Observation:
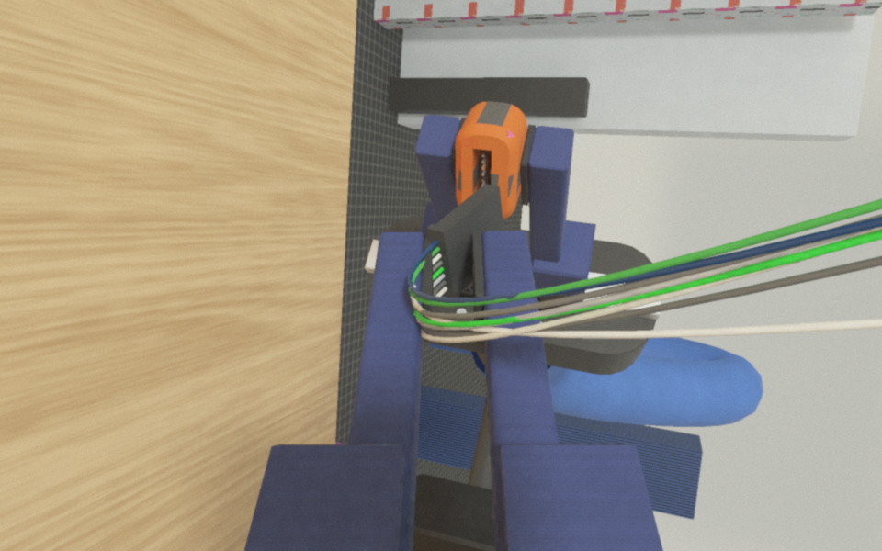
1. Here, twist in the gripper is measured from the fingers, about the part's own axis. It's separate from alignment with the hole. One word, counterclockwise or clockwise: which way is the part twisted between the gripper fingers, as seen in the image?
counterclockwise

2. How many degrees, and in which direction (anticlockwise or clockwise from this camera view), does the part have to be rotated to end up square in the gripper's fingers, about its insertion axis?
9°, clockwise

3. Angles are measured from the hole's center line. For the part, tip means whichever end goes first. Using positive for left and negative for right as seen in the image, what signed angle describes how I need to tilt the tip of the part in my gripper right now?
20°

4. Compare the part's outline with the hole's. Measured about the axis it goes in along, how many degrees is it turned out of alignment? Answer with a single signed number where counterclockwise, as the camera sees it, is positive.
+9 degrees

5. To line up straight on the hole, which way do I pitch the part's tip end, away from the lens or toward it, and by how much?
Away from the lens, 6°

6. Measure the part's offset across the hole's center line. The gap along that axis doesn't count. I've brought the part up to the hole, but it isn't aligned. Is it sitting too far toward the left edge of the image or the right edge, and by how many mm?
The right edge, 7 mm

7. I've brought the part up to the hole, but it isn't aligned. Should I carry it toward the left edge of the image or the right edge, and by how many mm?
The left edge, 7 mm
